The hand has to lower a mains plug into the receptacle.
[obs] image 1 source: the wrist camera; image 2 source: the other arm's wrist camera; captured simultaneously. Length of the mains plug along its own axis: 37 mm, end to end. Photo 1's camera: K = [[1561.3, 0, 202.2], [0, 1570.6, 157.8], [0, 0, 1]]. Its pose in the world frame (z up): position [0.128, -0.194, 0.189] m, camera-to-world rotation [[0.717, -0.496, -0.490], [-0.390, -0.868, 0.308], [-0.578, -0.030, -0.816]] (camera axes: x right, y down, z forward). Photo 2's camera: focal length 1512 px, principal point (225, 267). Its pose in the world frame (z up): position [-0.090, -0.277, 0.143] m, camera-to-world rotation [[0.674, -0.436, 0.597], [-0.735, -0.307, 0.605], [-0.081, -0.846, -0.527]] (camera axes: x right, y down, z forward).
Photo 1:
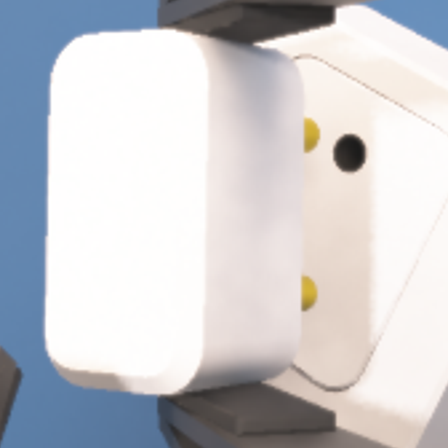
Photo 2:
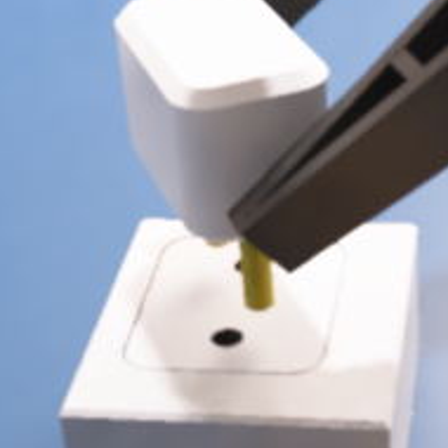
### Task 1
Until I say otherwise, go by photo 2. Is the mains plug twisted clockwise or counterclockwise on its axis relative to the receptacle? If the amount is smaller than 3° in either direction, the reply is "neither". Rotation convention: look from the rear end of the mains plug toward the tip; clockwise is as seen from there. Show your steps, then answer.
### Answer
Across its tip, its midline runs from (224, 276) to (252, 269)
Matched to the receptacle, that would run from (224, 272) to (252, 273)
So it's rolled about 28° counterclockwise
Final answer: counterclockwise
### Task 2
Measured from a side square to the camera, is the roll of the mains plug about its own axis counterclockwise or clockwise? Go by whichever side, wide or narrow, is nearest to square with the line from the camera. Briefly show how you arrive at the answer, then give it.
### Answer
Across its tip, its midline runs from (224, 276) to (252, 269)
Square to the camera, that would run from (224, 274) to (252, 271)
So it's rolled about 15° counterclockwise
Final answer: counterclockwise
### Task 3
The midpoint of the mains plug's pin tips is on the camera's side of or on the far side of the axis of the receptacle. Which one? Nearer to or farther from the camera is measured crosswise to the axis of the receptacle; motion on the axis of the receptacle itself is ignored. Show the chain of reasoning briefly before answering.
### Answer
Photo 2: tip at (238, 273), receptacle at (238, 300)
Photo 1: tip at (305, 214), receptacle at (317, 221)
Let g be the gap along the axis, d the offset away from photo 2's camera, and s the offset to the right in photo 2
s ≈ 0.4 mm
In photo 2 it looks 3.9 mm out along the axis: 0.84 g + 0.55 d = 3.9
In photo 1 it looks -1.0 mm across the axis (down is positive): -0.96 d + 0.29 s = -1.0
Solving: g = 3.9 mm, d = 1.2 mm
Final answer: far side
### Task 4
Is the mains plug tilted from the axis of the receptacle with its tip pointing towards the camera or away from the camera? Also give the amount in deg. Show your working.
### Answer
If it were straight, the mains plug would be seen about 58° from end-on
It's seen about 58° from end-on
Its rear end leans 58 - 58 = 0°
Final answer: 0°
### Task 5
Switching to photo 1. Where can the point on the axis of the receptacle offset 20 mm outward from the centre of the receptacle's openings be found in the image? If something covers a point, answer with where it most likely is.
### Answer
(226, 222)
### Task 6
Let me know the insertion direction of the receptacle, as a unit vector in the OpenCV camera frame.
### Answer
[0.58, 0.03, 0.82]
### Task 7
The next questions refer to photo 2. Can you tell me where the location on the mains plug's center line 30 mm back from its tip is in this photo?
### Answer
(219, 83)
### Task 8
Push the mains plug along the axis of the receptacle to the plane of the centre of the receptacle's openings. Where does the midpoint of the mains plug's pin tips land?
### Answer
(240, 295)
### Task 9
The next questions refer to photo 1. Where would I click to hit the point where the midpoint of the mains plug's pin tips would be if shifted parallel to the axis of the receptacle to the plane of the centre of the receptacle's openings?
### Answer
(322, 214)
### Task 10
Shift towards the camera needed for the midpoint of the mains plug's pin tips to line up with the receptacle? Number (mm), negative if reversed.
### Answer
-0.7
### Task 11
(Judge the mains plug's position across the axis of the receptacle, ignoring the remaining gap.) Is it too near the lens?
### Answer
Yes
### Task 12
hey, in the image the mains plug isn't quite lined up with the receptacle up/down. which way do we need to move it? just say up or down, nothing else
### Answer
down
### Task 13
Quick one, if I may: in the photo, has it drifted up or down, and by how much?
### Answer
Up, 1.0 mm
